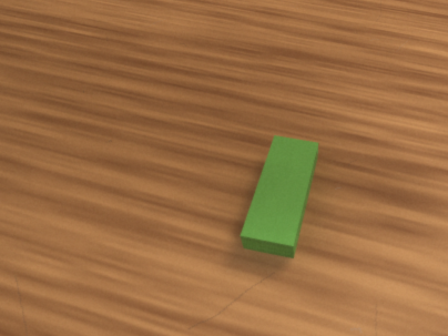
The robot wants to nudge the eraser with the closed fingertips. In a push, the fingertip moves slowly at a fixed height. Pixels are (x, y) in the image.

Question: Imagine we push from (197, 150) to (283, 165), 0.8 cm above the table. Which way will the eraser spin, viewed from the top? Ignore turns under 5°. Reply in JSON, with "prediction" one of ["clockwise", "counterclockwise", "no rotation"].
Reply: {"prediction": "clockwise"}
